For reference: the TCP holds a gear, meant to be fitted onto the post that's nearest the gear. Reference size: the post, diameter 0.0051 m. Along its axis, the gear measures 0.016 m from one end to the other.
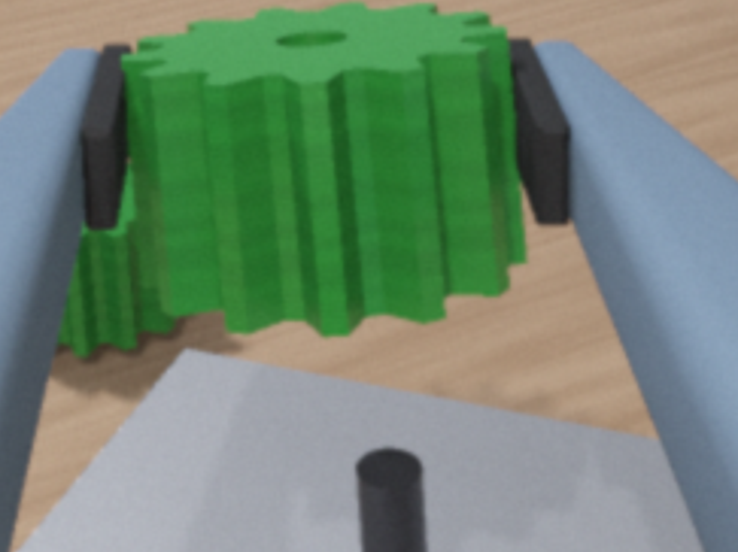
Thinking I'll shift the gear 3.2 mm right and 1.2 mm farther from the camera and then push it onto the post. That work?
Not yet. Tilt the gear's tail end 9° closer to the camera, pivoting on its bottom. Then make that move, and slide it straight on.

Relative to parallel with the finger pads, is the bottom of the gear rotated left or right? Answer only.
Right
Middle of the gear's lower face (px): (332, 263)
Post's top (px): (389, 468)
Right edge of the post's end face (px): (423, 467)
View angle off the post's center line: 55°
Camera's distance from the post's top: 13.6 cm

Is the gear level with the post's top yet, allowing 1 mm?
No
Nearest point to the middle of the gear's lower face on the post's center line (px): (375, 254)
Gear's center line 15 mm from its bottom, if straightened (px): (319, 69)
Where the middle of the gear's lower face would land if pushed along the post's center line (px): (347, 479)
